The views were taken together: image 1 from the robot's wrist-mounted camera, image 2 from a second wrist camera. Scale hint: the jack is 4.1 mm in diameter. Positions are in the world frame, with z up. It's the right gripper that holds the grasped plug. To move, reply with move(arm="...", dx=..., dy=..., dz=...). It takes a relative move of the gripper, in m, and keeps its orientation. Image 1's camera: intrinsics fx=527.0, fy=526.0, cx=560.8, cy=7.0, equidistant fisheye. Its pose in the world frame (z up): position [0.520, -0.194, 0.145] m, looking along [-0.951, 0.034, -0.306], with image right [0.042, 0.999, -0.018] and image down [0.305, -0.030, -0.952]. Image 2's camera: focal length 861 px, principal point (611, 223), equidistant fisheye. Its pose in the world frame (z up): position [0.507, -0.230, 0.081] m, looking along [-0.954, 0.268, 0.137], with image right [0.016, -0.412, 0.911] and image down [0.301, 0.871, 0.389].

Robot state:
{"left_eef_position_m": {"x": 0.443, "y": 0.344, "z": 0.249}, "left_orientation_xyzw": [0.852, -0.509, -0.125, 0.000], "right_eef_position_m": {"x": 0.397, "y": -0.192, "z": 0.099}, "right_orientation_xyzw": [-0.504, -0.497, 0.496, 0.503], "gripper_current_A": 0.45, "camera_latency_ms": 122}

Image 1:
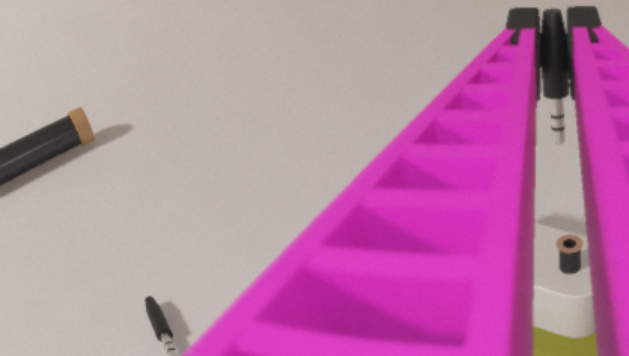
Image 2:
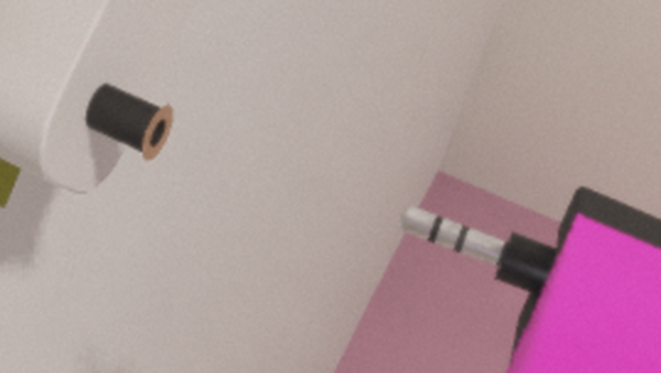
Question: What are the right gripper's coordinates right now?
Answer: {"x": 0.397, "y": -0.192, "z": 0.099}

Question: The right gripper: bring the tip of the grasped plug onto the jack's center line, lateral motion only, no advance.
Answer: move(arm="right", dx=0.002, dy=0.002, dz=0.000)

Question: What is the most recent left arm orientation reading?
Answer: [0.852, -0.509, -0.125, 0.000]
